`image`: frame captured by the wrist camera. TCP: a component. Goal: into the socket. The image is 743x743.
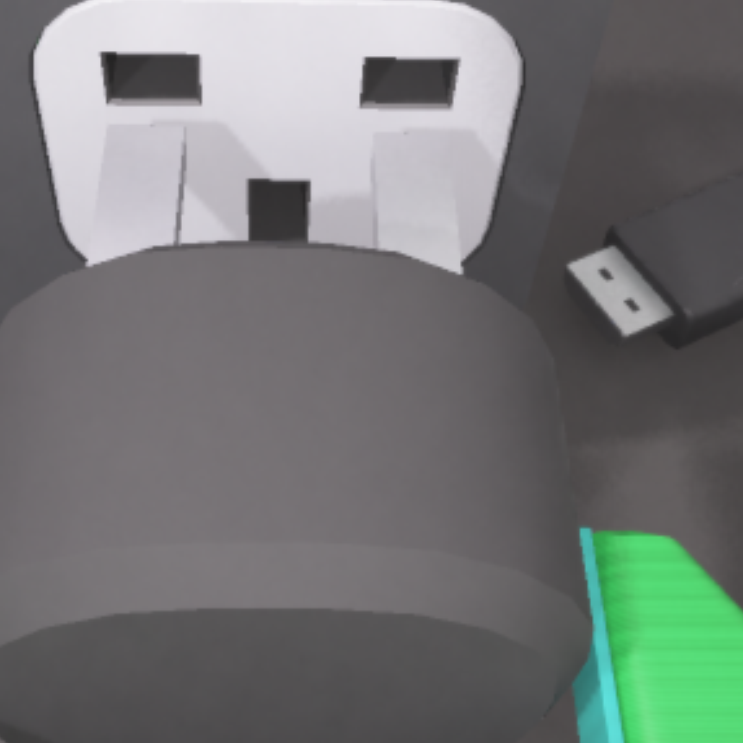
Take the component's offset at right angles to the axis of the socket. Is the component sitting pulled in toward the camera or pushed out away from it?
Pushed out away from the camera, 2 mm.
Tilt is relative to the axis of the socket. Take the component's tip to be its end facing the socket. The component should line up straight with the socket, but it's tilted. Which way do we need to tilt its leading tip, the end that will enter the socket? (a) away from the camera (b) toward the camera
a
